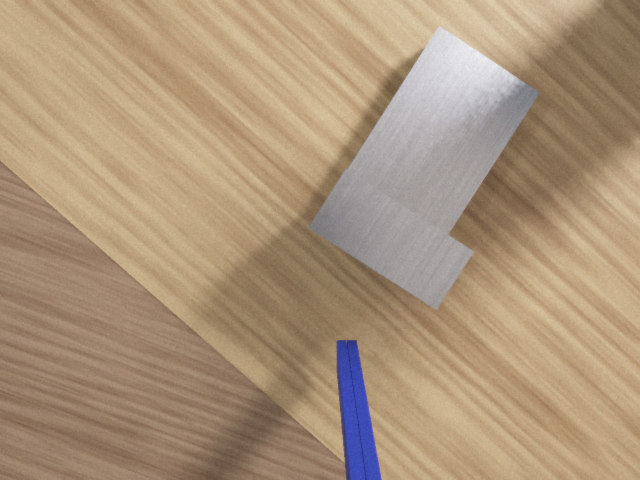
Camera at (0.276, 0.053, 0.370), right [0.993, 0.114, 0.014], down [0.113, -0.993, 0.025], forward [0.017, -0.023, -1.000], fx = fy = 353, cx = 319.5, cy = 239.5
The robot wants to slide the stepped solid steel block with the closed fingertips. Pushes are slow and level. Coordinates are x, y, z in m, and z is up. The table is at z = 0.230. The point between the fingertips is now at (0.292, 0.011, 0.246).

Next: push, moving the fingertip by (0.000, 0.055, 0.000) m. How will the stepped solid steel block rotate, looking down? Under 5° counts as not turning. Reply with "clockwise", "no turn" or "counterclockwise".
clockwise
